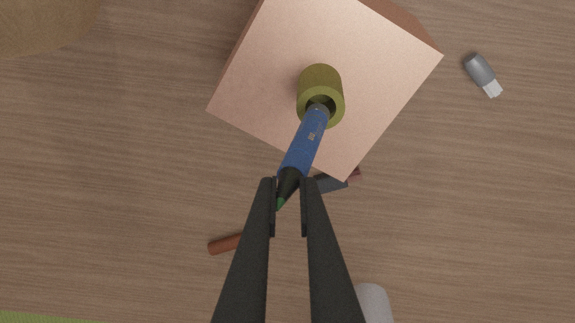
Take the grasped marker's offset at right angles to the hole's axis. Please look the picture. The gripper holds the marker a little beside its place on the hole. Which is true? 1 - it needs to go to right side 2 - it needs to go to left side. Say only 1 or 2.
1

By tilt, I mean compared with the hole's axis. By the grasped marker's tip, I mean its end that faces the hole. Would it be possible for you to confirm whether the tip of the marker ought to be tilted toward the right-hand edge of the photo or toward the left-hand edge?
It ought to be tilted toward the left-hand edge.

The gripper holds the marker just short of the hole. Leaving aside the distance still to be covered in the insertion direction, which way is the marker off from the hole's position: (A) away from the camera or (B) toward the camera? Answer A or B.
A
